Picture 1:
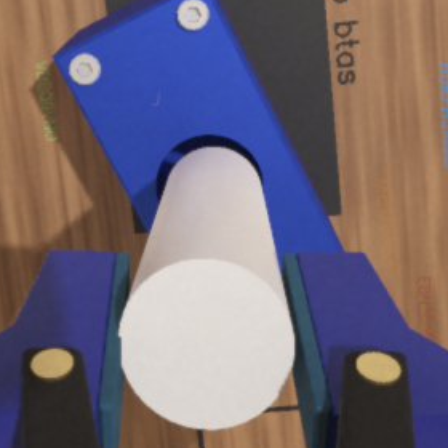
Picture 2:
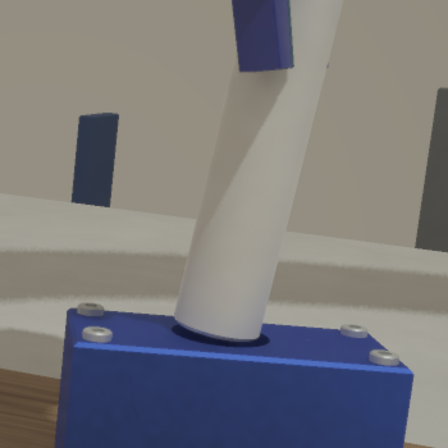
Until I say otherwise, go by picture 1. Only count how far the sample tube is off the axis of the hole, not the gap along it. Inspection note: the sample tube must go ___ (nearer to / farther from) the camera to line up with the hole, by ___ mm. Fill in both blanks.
Nearer to, 1.2 mm
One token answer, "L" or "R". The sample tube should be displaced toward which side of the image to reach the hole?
L
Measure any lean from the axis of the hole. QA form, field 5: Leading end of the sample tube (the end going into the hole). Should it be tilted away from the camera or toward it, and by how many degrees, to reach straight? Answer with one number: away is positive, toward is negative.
-7°
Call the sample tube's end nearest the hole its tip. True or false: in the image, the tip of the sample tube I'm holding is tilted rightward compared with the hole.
True
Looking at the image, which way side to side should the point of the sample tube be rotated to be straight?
Left
